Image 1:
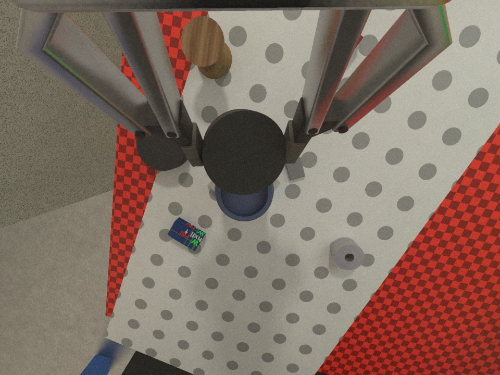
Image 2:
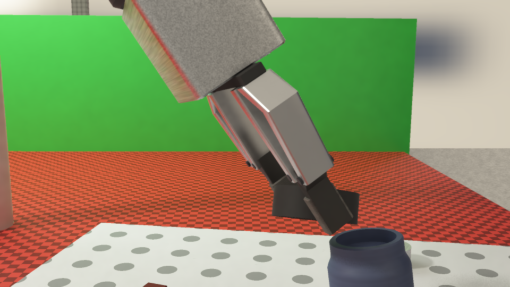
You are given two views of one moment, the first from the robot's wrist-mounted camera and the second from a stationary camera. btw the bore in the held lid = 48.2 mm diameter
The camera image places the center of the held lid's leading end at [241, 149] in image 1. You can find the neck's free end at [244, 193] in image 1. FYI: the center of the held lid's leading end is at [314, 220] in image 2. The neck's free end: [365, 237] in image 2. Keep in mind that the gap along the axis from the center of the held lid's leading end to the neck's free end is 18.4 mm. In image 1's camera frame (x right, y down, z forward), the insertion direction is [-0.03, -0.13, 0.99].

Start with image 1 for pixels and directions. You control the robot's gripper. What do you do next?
Tilt the held lid's back end 10° to the left and 16° toward the top of the picture, pivoting on its leading end. Shift the held lid 2 mm to the right and 34 mm toward the bottom of the picture. Then guide it straight on.

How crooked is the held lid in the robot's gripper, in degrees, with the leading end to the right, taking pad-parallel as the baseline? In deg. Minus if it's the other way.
-9
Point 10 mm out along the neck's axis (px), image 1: [244, 195]
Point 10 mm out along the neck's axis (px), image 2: [364, 222]
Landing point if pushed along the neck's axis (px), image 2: [317, 248]
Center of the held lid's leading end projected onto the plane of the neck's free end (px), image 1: [241, 150]
